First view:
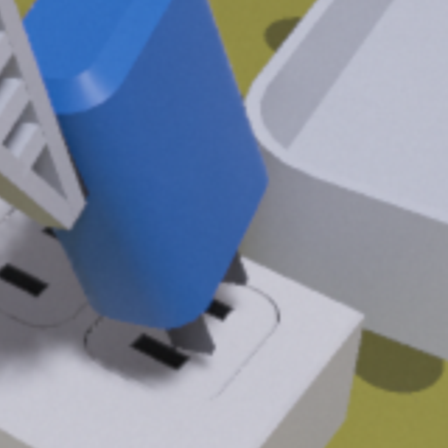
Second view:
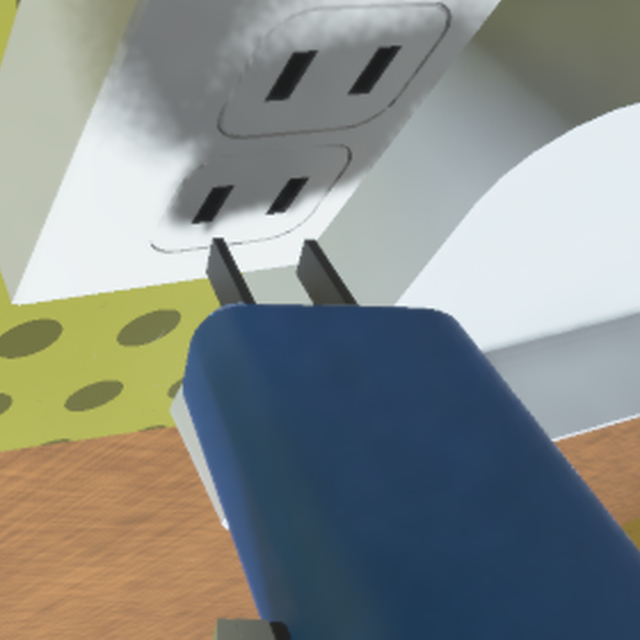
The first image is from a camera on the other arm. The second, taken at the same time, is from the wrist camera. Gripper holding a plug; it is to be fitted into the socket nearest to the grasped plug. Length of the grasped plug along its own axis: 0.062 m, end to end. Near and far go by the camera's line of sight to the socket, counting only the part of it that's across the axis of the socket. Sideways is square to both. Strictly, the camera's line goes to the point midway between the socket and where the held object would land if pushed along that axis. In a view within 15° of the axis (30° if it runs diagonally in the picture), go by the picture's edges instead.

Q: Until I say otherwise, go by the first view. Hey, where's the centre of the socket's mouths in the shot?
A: (182, 327)
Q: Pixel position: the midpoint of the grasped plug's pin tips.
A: (211, 314)
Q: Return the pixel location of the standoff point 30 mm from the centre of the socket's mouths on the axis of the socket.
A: (198, 171)
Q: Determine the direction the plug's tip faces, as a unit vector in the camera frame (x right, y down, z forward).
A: [0.32, 0.72, 0.62]
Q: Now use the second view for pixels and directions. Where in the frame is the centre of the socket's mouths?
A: (250, 200)
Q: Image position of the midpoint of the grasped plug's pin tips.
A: (258, 253)
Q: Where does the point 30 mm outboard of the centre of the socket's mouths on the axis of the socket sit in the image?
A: (402, 424)
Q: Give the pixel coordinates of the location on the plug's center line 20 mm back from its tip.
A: (328, 380)
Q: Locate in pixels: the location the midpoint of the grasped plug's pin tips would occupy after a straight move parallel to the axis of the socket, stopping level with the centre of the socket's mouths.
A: (236, 220)
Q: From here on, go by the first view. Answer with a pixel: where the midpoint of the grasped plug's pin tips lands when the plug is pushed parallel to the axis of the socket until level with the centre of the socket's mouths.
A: (208, 341)
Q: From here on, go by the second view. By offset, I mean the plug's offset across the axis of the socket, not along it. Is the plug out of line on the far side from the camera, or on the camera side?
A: On the far side from the camera, 3.3 mm.
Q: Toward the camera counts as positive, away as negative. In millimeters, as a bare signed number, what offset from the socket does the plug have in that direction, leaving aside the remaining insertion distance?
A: -3.3
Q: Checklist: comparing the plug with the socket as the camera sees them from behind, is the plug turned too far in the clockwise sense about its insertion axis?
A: No
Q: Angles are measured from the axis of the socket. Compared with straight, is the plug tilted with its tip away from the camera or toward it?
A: It's tilted with its tip away from the camera.
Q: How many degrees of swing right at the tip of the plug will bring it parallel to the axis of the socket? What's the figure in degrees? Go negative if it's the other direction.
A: -3
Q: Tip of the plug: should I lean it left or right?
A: Left.
